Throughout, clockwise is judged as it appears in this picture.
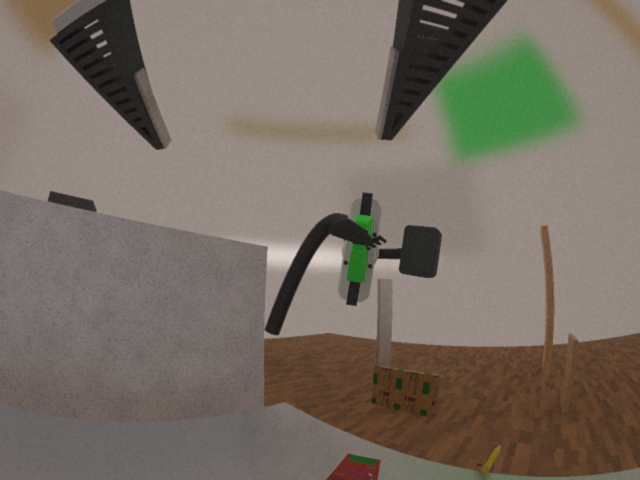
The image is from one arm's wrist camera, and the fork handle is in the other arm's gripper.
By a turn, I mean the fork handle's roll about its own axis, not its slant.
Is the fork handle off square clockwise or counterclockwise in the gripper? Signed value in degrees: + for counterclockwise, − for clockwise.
31

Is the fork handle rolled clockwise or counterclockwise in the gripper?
Counterclockwise
